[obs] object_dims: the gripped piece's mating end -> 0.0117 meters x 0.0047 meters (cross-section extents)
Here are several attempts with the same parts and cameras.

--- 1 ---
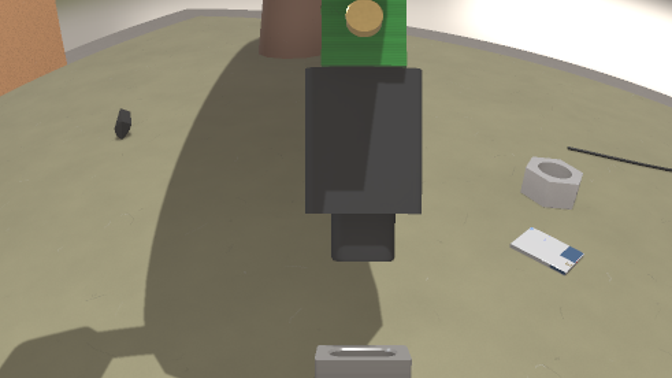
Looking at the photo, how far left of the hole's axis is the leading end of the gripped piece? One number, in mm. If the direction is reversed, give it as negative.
0.0
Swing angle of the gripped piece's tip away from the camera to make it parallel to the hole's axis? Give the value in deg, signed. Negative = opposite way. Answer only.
0

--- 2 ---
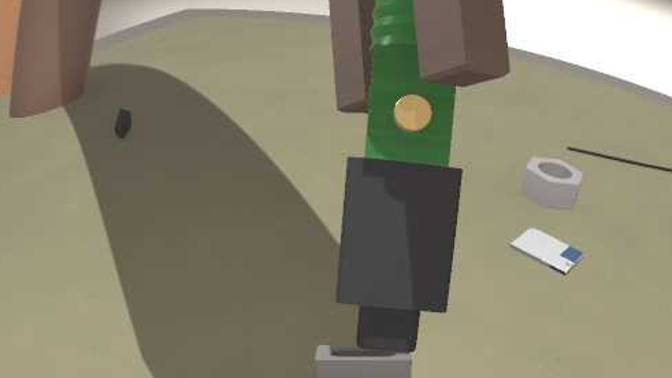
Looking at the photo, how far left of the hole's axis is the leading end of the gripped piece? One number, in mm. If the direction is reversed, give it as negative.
-4.5
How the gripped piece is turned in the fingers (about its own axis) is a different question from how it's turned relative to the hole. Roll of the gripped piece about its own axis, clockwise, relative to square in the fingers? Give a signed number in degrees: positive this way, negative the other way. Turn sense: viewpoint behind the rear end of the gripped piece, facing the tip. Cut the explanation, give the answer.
30
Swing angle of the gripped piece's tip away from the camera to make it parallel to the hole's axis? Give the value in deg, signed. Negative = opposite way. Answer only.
-1

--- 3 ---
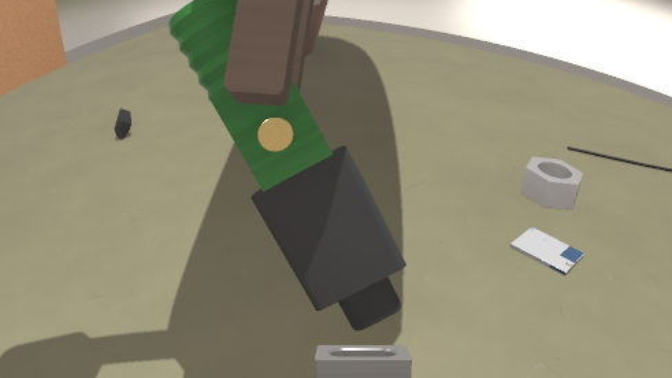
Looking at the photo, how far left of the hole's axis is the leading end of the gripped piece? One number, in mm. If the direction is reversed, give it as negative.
-3.0
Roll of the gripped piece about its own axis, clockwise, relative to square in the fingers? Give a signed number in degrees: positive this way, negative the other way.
3
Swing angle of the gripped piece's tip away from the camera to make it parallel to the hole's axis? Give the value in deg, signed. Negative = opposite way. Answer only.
-12

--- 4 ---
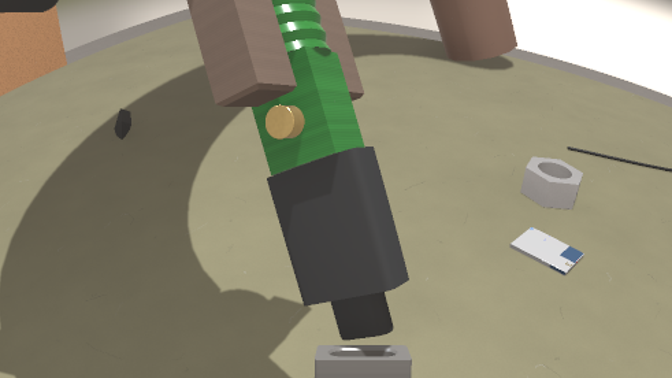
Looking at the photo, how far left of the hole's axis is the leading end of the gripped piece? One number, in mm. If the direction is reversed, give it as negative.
-0.9
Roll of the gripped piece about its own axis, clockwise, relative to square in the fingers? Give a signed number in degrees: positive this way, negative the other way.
0
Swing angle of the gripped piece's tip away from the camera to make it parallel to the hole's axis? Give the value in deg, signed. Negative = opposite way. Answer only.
0

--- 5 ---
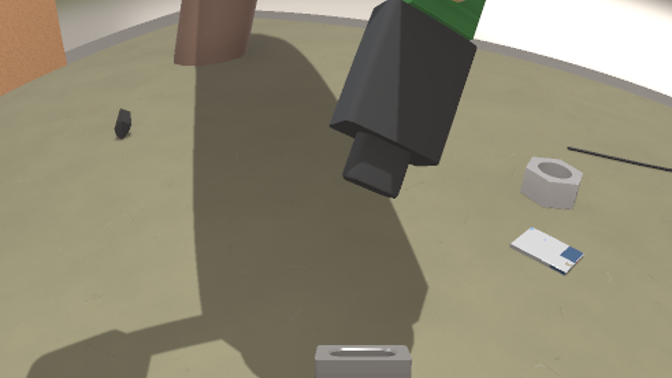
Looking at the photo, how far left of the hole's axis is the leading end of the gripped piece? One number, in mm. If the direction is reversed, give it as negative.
-1.2
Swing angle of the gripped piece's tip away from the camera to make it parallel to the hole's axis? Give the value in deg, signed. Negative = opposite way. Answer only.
9
